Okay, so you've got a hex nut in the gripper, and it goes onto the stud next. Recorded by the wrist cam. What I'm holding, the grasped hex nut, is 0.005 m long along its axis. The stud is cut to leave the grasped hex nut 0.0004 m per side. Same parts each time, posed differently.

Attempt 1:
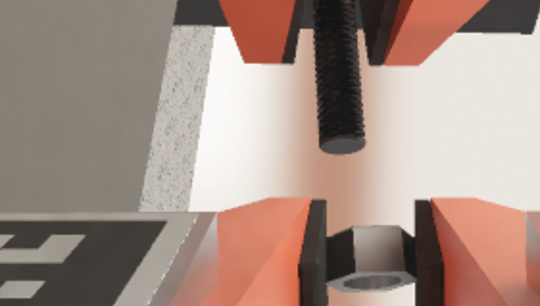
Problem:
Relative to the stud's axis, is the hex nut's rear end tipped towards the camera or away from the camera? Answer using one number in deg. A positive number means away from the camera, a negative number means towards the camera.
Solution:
0.0
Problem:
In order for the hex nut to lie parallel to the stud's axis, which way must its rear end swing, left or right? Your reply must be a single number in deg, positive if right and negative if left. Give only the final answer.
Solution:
0.0

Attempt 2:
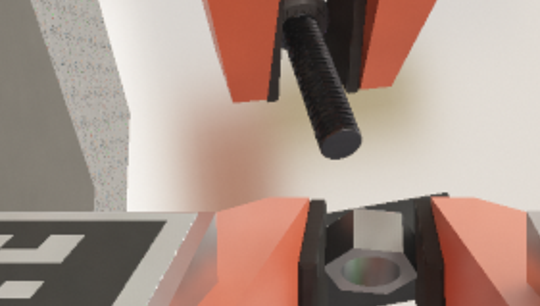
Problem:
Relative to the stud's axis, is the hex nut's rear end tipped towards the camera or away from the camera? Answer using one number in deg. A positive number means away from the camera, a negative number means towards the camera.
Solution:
0.6
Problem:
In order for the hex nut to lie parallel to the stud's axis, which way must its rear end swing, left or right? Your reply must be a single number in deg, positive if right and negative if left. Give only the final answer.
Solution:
17.1

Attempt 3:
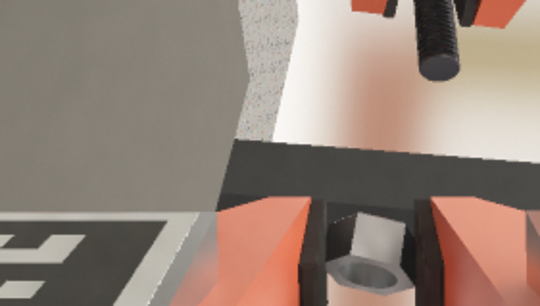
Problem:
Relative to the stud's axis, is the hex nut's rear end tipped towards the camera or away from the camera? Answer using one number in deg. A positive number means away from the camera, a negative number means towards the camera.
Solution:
5.5
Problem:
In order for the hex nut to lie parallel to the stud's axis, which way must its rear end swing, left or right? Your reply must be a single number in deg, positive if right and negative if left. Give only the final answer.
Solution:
10.2

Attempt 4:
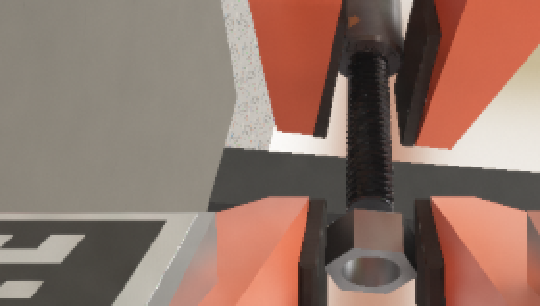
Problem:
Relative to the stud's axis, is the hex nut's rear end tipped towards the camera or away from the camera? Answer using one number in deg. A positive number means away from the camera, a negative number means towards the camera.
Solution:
0.0
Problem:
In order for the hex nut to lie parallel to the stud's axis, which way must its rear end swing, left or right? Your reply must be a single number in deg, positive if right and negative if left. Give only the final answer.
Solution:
0.0

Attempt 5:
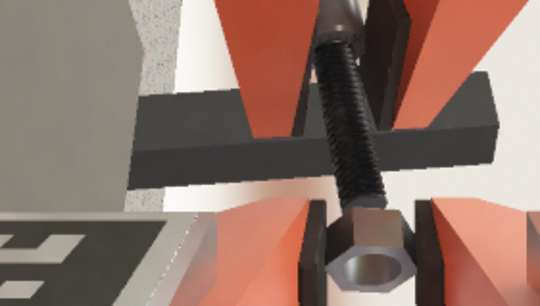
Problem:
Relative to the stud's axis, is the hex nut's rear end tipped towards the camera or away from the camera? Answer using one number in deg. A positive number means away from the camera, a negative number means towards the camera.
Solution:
-8.3
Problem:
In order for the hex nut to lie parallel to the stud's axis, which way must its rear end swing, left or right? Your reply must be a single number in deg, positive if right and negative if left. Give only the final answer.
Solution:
6.8

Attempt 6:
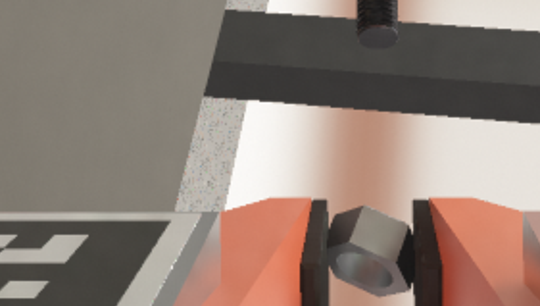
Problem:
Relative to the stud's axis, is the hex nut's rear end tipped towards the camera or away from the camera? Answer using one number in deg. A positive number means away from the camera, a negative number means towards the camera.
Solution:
-8.6
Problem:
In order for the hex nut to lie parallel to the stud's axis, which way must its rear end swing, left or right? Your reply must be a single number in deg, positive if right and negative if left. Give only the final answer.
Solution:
19.9
